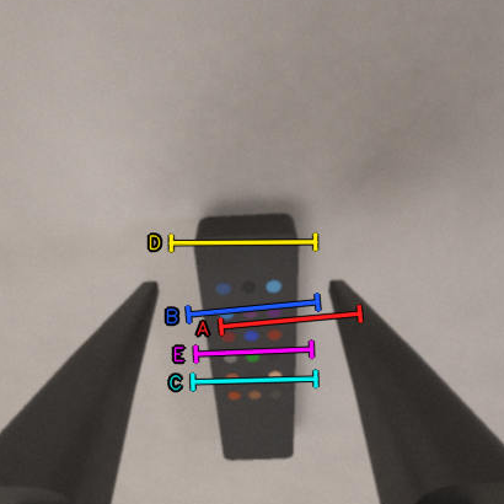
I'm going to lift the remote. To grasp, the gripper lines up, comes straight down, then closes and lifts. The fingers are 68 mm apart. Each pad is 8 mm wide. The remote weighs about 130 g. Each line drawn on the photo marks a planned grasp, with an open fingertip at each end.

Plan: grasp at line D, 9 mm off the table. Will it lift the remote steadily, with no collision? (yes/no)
yes
